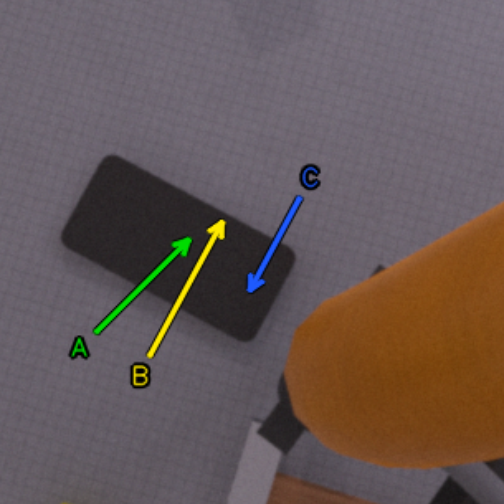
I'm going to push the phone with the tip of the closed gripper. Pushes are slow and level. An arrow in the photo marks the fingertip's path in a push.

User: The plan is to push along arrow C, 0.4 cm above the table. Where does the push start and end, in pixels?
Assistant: From (299, 198) to (250, 290)

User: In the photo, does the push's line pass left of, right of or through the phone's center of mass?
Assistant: Right of it

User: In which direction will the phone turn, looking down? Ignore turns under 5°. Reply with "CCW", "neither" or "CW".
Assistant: CW
